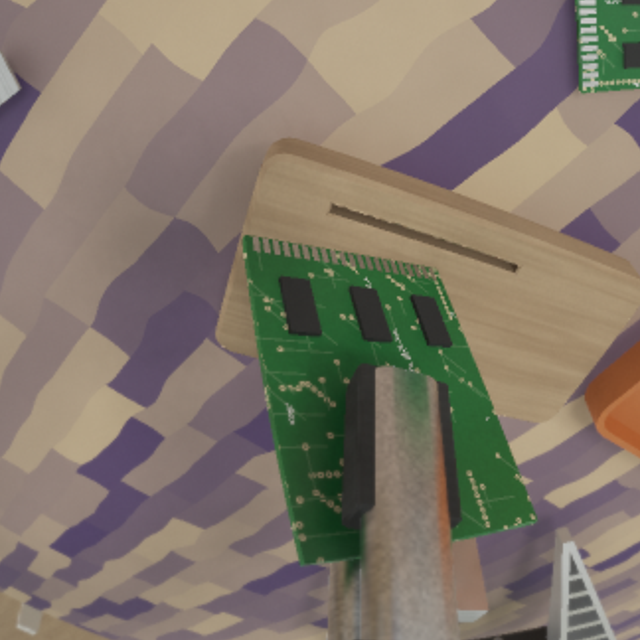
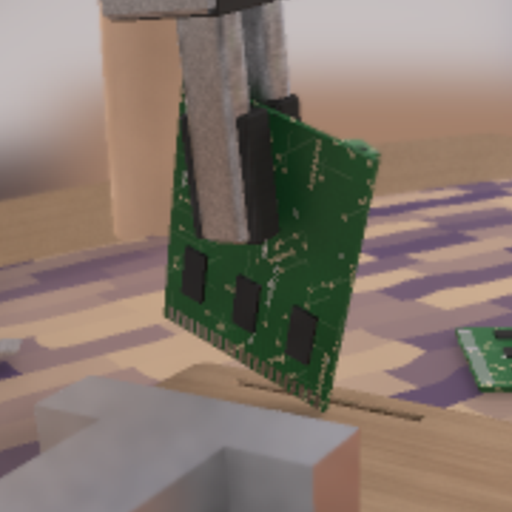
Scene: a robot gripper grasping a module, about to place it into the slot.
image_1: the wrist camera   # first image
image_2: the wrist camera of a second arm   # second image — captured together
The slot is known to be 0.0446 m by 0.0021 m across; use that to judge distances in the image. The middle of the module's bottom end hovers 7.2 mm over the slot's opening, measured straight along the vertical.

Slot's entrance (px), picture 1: x=429, y=241
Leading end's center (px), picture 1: x=347, y=254
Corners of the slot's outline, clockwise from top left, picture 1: x=332, y=205, x=519, y=266, x=515, y=274, x=328, y=213
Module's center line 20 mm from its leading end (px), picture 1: x=372, y=336
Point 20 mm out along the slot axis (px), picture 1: x=442, y=295
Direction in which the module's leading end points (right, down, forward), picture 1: [-0.27, -0.78, 0.57]
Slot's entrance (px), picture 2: x=323, y=398
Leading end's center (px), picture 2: x=242, y=361
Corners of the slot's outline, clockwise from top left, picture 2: x=232, y=382, x=238, y=379, x=422, y=416, x=417, y=420
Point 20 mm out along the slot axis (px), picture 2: x=322, y=307
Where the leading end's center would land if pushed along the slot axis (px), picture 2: x=243, y=392
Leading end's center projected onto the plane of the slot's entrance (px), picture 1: x=347, y=236

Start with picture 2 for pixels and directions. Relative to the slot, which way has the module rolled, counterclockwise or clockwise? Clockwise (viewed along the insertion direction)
Clockwise

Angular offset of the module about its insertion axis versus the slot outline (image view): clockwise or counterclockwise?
clockwise

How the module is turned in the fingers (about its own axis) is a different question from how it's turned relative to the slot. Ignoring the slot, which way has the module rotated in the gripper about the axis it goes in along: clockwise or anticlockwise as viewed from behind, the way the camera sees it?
clockwise

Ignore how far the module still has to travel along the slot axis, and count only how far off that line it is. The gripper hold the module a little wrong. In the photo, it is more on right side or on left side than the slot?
Left side

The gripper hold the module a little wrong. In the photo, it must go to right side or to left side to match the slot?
Right side

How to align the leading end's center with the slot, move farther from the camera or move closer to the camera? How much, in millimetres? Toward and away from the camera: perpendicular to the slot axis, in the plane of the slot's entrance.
Closer, 4.9 mm

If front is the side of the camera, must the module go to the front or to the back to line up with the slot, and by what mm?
To the front, 4.9 mm.

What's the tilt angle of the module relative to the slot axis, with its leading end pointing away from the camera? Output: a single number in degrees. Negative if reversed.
19

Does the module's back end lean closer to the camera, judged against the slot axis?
Yes

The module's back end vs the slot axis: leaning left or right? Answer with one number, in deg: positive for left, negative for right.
-9

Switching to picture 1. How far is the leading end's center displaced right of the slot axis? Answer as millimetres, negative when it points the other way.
-17.2

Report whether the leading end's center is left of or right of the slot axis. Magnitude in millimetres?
Left, 17.2 mm
